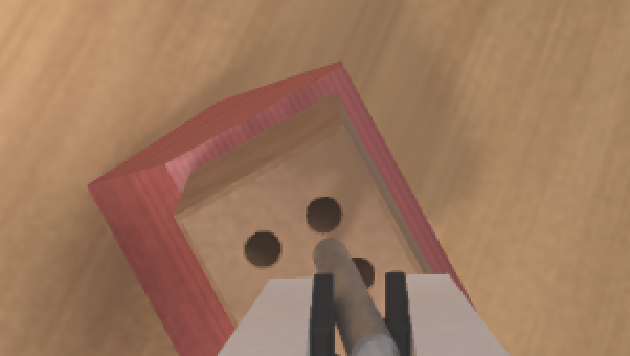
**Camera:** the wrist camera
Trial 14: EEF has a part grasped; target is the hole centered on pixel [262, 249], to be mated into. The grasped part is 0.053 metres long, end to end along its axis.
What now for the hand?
Swing the part's tail end 3° to the left and 5° toward the bottom of the picture, pivoting on its tip. Move the part 8.9 mm to the left and 1.4 mm toward the bottom of the picture. Then slide it straight in.
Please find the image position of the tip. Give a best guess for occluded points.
(330, 254)
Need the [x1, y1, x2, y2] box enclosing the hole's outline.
[244, 231, 280, 267]
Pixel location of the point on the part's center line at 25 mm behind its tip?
(347, 295)
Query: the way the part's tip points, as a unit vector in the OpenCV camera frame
[-0.13, 0.10, 0.99]
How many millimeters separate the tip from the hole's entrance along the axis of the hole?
Hard to tell from nearly end-on: about 0 to 13 mm. A look from the side would help.
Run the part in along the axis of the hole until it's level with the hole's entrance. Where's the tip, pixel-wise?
(328, 238)
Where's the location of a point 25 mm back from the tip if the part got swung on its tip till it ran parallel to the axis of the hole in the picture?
(336, 314)
